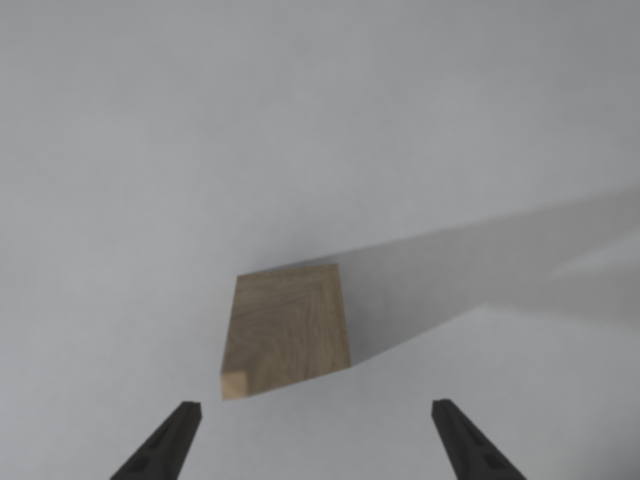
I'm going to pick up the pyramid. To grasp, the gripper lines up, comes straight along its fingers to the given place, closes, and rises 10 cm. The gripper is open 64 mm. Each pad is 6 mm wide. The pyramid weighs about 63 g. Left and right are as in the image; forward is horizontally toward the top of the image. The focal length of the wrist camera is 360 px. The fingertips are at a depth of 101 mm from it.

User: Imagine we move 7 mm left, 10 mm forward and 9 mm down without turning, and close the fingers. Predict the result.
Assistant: It's held firmly, and lifts cleanly.

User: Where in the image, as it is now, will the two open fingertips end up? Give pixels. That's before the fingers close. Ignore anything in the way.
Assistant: (188, 366) and (396, 365)
